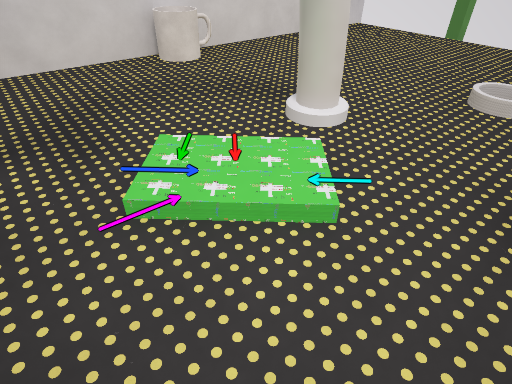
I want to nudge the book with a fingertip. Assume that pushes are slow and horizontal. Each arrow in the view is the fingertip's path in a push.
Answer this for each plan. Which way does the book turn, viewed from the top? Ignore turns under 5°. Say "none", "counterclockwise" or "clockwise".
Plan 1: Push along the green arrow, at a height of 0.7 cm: counterclockwise
